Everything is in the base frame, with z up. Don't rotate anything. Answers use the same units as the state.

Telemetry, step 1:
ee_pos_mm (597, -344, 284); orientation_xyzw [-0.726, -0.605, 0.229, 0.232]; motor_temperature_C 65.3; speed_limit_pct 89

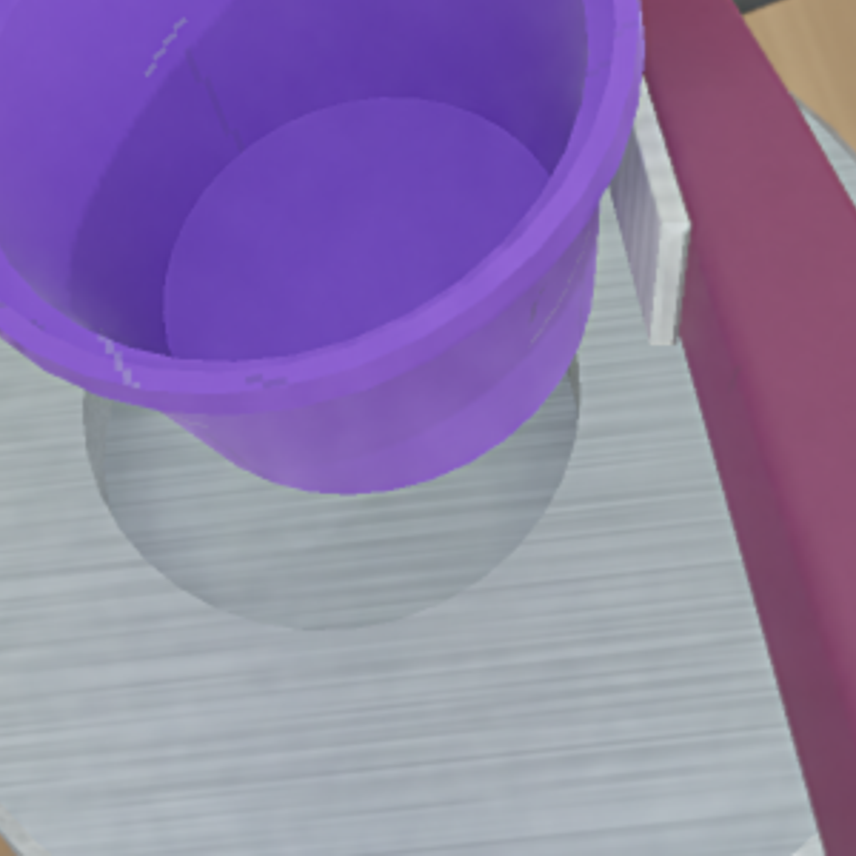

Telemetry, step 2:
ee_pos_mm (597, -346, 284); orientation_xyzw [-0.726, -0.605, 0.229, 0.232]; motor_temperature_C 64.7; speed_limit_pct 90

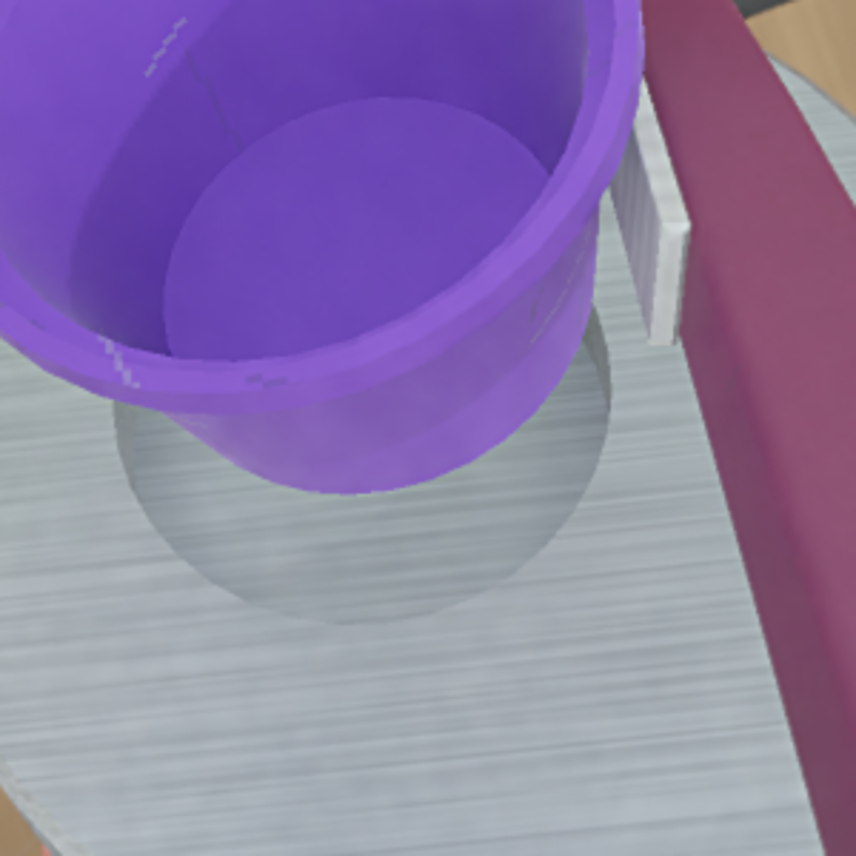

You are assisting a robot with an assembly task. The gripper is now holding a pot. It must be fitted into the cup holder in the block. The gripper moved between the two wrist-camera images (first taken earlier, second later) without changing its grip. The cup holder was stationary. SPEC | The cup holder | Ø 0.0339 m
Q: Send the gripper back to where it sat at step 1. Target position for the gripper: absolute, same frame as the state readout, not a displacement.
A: (597, -344, 284)
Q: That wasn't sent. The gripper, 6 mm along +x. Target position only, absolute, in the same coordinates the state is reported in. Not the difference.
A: (603, -346, 284)
